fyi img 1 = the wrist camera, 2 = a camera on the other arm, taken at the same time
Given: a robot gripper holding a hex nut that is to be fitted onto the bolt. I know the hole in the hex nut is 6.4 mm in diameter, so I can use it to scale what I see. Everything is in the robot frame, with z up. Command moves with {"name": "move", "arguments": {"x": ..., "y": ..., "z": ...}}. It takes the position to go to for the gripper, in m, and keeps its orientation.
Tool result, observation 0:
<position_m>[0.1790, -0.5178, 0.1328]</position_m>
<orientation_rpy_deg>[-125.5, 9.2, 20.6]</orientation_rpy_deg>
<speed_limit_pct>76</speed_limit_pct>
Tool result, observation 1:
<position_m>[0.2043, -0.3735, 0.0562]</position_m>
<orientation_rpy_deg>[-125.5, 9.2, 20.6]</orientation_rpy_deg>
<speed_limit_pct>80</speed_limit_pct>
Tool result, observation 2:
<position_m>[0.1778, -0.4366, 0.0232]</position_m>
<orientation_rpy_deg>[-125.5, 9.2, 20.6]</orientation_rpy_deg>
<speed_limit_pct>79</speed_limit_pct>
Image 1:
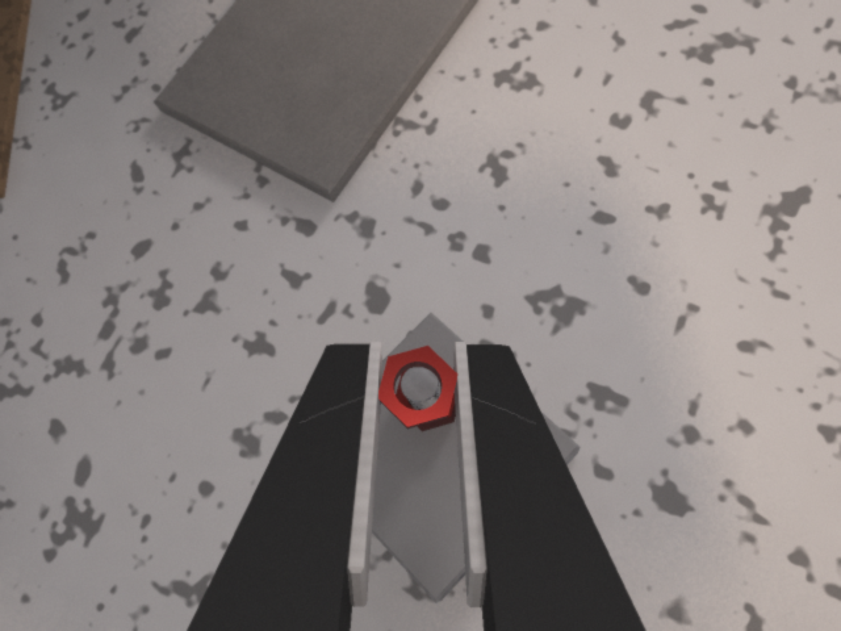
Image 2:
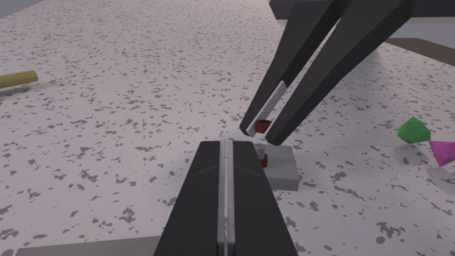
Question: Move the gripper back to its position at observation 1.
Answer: {"name": "move", "arguments": {"x": 0.2043, "y": -0.3735, "z": 0.0562}}
